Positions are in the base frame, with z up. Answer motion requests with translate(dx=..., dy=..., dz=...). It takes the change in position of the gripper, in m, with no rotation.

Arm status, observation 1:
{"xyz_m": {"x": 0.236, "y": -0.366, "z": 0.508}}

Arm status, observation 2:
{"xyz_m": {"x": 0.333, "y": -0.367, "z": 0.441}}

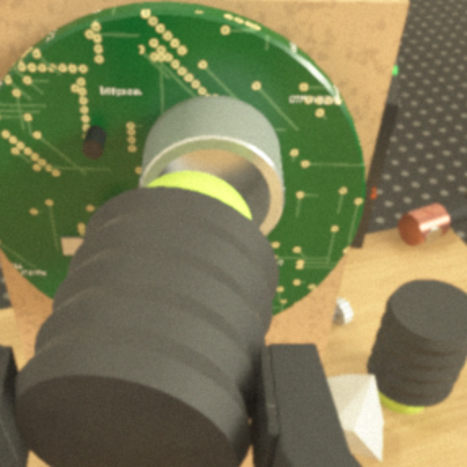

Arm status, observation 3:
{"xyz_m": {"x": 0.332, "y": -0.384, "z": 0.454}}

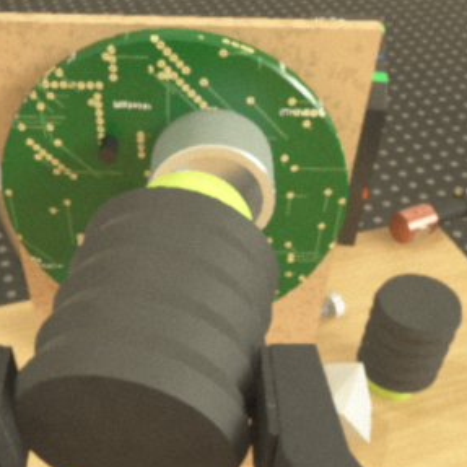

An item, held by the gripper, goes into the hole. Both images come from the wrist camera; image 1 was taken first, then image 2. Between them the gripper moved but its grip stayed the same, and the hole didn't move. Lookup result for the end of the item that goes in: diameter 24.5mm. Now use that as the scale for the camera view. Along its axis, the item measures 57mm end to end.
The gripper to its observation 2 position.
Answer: translate(dx=0.001, dy=0.017, dz=-0.013)
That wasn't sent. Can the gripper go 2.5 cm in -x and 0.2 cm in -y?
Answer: translate(dx=-0.025, dy=-0.002, dz=0.000)
